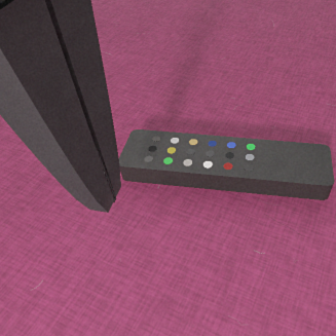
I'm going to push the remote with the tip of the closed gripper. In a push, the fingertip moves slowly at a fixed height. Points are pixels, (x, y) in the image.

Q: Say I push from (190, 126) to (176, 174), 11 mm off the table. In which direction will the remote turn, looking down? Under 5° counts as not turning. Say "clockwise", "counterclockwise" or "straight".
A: counterclockwise
